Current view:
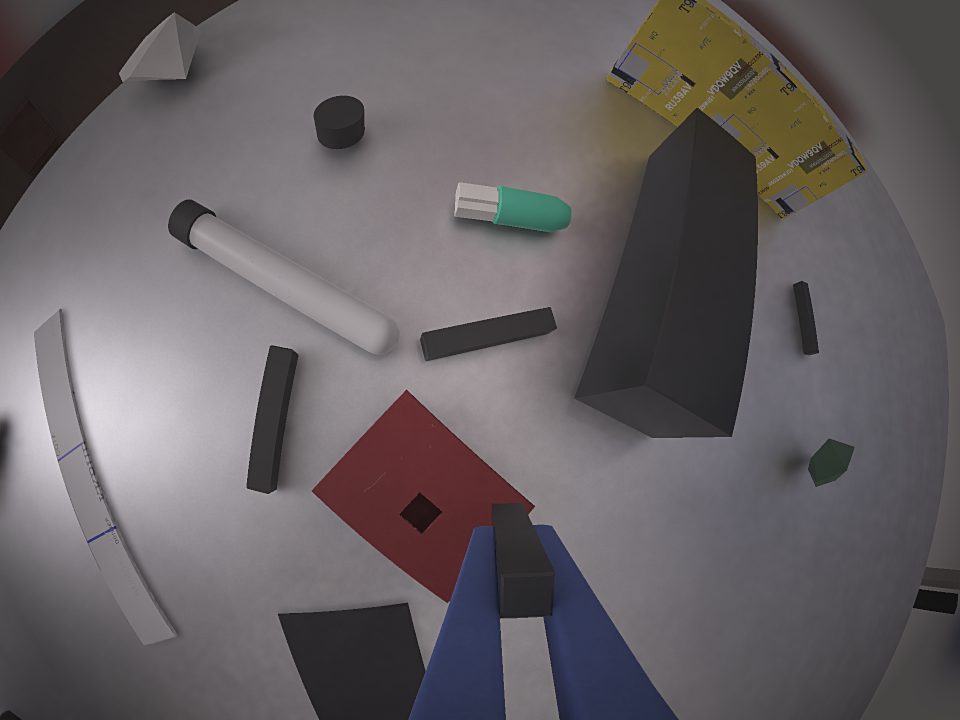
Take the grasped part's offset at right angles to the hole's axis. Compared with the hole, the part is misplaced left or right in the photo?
Right
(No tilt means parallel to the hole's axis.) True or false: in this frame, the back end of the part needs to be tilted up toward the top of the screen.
True
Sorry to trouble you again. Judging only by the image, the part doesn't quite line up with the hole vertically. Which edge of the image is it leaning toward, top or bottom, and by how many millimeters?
Top, 0.9 mm
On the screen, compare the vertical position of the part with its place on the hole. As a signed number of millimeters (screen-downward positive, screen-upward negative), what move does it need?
+0.9 mm
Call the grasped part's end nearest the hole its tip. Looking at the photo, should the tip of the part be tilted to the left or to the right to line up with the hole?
To the left.
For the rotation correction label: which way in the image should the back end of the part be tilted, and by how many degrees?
Right, 13°
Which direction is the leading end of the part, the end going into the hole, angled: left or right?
right
